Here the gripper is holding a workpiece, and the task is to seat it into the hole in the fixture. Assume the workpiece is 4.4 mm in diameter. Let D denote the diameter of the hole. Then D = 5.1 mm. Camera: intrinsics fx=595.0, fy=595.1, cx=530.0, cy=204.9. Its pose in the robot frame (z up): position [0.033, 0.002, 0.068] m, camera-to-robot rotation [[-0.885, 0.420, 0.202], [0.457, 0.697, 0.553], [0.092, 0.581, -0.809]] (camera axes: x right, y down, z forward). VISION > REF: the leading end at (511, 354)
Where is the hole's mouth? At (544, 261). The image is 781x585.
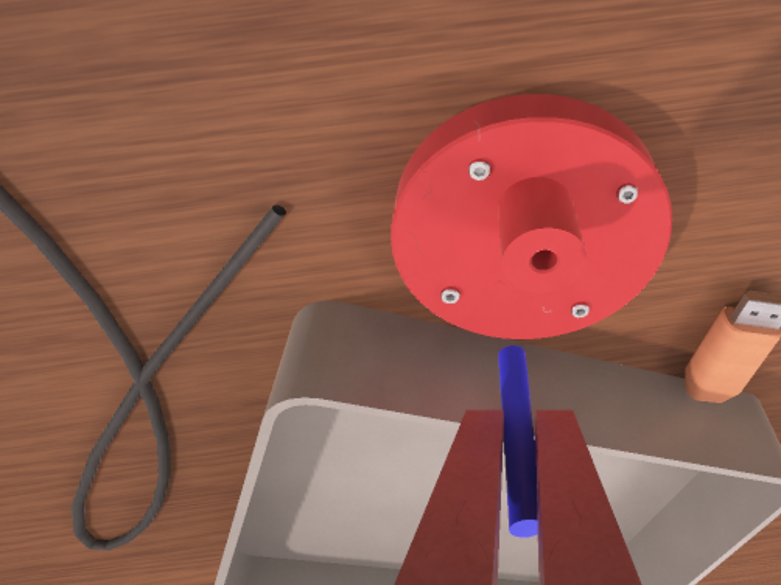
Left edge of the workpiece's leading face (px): (498, 356)
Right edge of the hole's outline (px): (557, 260)
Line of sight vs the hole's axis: 42 deg
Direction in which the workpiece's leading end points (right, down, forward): [-0.09, -0.58, 0.81]
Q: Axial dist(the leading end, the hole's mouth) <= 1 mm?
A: No
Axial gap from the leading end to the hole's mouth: 20.9 mm
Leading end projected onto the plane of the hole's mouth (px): (504, 268)
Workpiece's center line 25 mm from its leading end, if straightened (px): (524, 507)
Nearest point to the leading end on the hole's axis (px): (558, 346)
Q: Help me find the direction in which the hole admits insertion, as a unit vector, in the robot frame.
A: [0.00, 0.00, -1.00]
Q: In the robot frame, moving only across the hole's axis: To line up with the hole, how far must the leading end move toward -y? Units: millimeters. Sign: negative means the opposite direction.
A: -2.5
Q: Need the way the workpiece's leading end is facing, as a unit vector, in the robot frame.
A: [0.00, 0.00, -1.00]
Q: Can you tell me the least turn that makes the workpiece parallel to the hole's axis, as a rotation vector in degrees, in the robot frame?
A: [0, 0, 0]
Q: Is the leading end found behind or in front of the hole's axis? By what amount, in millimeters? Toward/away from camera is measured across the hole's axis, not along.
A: Behind, 0.4 mm
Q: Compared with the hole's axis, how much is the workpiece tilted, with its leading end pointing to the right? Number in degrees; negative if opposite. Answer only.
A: 0
